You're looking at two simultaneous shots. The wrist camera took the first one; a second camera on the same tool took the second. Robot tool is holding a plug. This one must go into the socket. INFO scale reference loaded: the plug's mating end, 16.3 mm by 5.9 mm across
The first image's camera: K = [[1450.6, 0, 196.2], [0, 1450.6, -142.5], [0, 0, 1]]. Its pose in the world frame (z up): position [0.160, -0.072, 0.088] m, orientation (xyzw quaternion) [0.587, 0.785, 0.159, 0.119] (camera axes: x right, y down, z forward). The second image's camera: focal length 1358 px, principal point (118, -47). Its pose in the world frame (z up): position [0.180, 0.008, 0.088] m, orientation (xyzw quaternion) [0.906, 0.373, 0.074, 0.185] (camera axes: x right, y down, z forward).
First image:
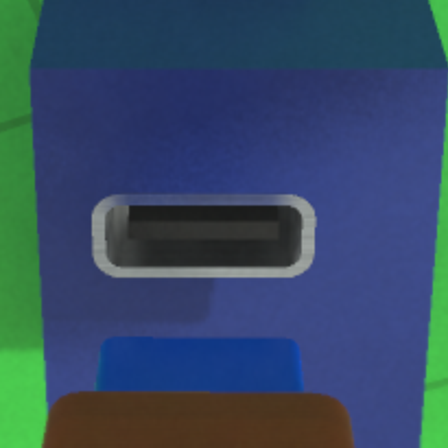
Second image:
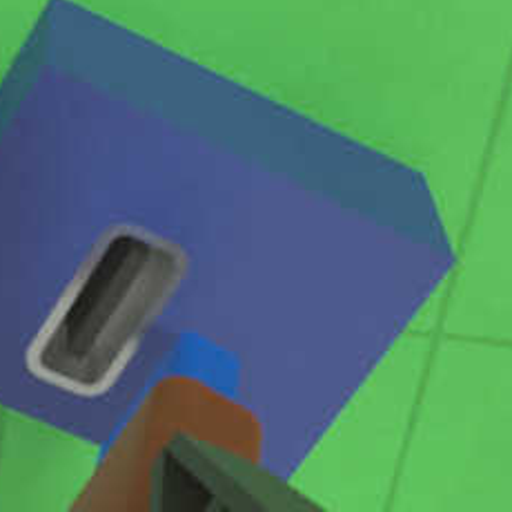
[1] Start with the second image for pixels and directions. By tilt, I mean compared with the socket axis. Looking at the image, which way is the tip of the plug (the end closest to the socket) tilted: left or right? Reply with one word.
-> right

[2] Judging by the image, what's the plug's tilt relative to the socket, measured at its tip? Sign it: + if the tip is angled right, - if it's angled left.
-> 9°

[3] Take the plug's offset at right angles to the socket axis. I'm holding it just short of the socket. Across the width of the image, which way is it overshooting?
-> To the right.

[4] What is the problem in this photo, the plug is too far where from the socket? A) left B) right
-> B

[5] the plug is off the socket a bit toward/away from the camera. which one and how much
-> away, 3.4 mm

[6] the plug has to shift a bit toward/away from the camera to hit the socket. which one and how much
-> toward, 3.4 mm

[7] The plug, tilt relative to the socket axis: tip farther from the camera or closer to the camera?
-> farther

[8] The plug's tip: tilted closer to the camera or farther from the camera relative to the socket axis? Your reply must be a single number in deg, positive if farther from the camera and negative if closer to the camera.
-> 5

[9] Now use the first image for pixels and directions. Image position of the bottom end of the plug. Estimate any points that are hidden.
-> (200, 368)

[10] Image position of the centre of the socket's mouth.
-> (203, 236)

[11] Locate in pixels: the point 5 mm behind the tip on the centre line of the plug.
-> (199, 404)

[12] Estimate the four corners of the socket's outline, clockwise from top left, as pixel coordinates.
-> (104, 204), (302, 204), (300, 267), (106, 267)

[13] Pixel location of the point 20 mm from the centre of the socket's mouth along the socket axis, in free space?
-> (204, 408)

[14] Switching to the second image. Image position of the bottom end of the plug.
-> (168, 408)

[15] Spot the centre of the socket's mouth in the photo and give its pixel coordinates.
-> (106, 311)

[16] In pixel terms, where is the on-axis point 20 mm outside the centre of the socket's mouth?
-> (103, 474)

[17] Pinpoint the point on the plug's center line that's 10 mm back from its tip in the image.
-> (151, 487)

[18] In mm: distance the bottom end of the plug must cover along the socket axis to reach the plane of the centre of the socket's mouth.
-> 8.9 mm

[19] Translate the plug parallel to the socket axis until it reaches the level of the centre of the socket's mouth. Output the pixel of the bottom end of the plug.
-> (165, 341)

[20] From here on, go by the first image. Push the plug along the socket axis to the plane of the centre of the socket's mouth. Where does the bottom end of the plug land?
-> (199, 296)
